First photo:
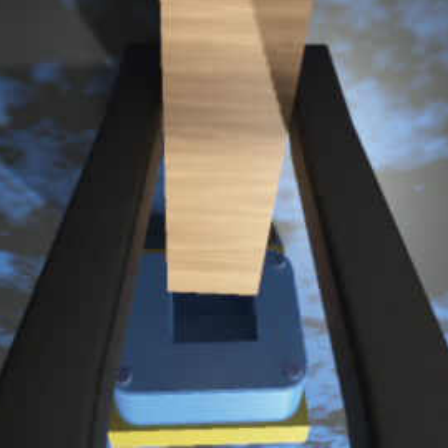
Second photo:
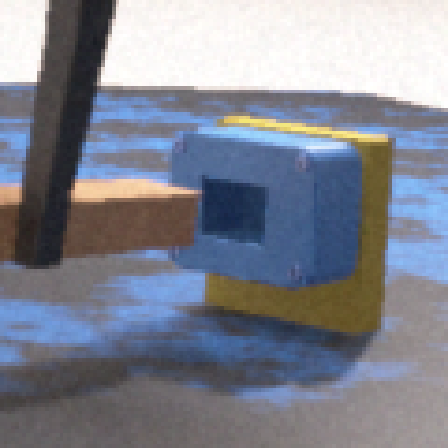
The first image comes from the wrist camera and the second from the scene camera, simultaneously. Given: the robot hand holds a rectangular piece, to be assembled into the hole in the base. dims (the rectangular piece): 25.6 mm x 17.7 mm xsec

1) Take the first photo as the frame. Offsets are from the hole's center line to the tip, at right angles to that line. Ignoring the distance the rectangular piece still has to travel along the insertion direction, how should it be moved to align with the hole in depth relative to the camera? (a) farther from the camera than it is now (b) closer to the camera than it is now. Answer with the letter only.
a
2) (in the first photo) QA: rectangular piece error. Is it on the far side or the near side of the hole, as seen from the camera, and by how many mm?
Near side, 2.4 mm
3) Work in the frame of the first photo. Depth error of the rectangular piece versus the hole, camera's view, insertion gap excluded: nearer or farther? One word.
nearer
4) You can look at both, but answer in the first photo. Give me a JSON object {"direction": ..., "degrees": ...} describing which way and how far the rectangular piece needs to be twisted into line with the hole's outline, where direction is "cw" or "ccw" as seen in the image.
{"direction": "ccw", "degrees": 3.3}
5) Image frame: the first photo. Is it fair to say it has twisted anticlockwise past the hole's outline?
No
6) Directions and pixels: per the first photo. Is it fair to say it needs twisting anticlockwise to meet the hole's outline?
Yes
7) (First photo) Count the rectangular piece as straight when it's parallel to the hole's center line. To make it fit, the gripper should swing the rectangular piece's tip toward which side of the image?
Right
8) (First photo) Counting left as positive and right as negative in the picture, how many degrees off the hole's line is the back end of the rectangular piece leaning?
-1.9°
